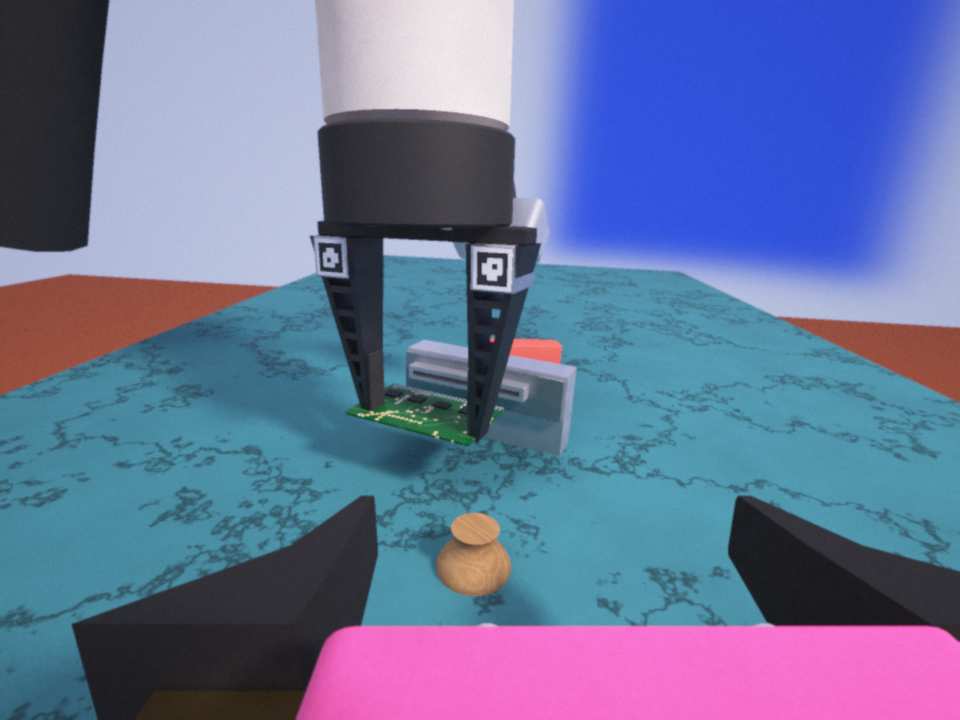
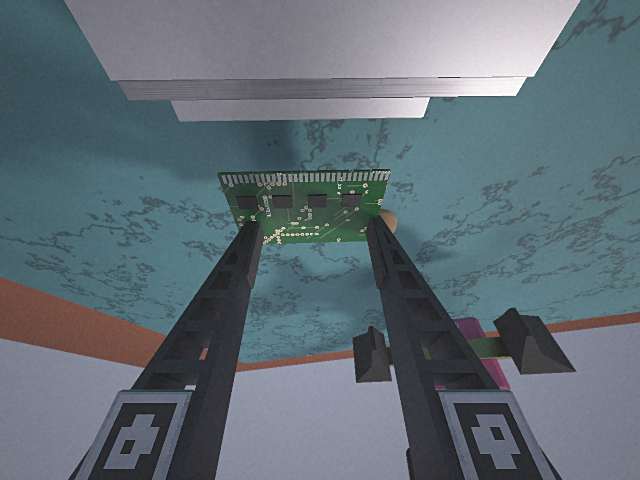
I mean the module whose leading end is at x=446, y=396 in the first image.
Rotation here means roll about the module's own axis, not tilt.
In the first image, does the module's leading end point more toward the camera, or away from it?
away
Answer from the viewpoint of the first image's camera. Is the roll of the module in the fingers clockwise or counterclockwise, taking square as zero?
clockwise
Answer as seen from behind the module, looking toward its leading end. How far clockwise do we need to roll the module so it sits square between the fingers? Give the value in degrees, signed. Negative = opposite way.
-2
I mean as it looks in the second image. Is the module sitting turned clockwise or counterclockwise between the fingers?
counterclockwise
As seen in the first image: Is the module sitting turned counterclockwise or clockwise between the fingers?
clockwise
